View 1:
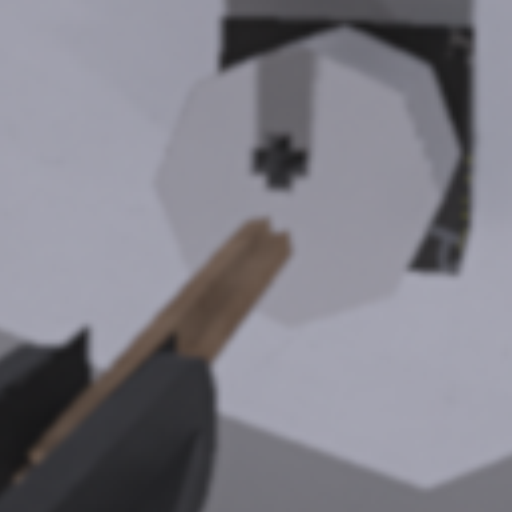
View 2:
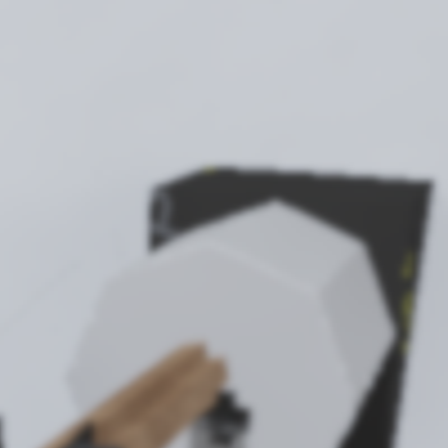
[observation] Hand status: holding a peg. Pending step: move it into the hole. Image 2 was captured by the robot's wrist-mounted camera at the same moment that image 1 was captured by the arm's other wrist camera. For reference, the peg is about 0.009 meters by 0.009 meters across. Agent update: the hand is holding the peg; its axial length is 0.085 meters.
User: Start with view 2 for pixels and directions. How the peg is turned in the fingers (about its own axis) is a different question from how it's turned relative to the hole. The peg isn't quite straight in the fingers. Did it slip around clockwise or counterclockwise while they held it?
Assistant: It slipped around counterclockwise, 12 degrees.
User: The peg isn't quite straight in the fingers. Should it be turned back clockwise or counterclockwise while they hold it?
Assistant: It should be turned back clockwise, 12 degrees.
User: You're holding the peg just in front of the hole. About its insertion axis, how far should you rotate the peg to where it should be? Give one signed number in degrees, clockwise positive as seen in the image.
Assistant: +12°
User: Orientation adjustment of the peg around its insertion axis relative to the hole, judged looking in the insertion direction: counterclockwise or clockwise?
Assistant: clockwise
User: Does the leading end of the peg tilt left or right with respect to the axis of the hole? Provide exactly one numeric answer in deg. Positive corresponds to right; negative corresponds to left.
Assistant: -1
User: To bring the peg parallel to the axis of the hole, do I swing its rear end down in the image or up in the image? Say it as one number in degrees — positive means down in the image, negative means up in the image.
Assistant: 3
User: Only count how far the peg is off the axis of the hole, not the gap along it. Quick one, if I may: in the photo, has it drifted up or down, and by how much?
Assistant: Up, 11.1 mm
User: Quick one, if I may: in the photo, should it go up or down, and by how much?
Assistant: Down, 11.1 mm
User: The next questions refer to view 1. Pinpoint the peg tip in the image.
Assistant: (263, 245)
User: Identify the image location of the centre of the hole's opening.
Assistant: (279, 162)
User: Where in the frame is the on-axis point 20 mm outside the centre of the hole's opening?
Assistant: (252, 184)
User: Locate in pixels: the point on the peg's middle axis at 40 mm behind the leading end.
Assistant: (191, 332)
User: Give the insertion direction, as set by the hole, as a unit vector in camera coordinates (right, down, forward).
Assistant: [0.02, -0.35, 0.94]
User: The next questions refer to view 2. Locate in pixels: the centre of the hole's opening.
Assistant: (221, 419)
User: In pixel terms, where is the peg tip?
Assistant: (198, 372)
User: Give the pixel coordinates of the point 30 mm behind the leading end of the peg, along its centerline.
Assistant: (140, 421)
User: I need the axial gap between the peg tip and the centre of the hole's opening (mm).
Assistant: 12.8 mm
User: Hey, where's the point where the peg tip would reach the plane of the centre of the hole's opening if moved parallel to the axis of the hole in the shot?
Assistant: (220, 352)
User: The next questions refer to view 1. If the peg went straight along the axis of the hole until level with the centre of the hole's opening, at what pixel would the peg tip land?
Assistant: (279, 228)
